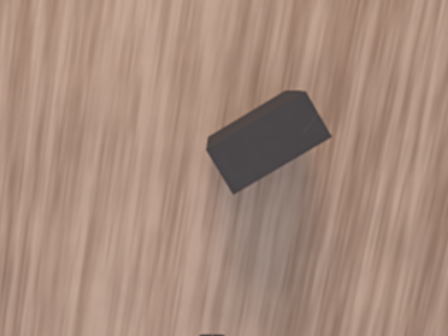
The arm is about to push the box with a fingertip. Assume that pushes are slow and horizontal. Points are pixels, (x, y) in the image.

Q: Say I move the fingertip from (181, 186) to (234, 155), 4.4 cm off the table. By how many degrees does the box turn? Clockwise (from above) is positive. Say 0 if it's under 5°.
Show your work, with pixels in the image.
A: In the image, it goes mostly right.
The center of mass is at (262, 136).
The push's line passes through the center of mass.
Pushing right, through the center of mass, slides it with almost no turn.
Answer: 0
